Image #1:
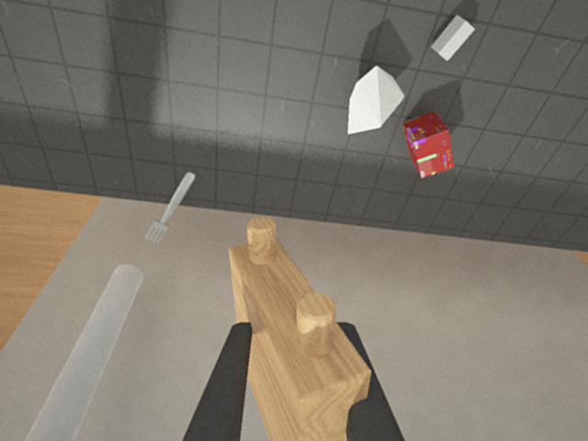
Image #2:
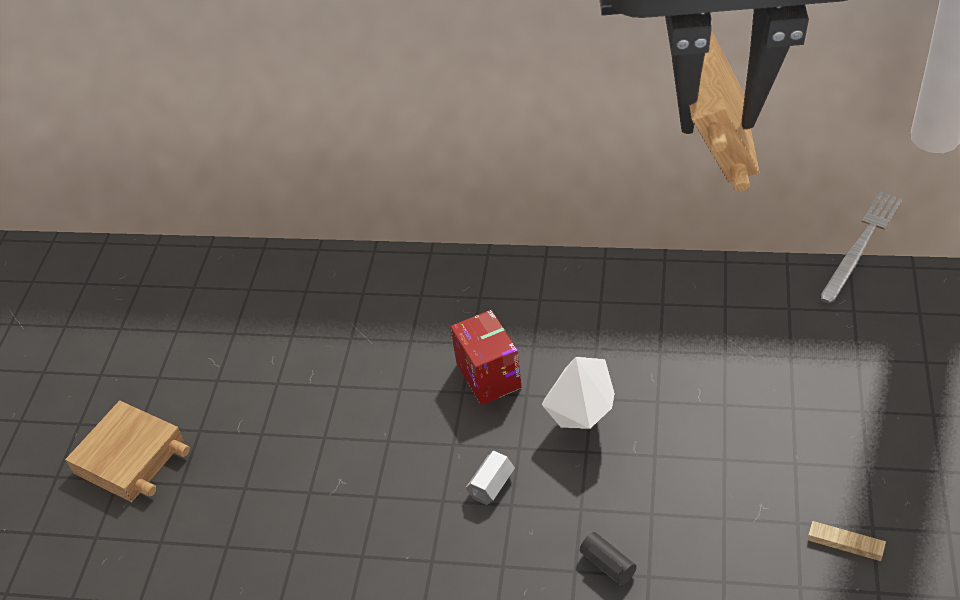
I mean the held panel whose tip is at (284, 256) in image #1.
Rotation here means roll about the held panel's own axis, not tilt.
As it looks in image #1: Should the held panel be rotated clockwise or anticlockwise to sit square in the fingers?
Clockwise

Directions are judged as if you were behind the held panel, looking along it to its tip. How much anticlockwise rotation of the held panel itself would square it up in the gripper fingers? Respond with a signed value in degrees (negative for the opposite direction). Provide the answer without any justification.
23.1

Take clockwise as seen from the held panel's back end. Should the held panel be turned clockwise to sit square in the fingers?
No
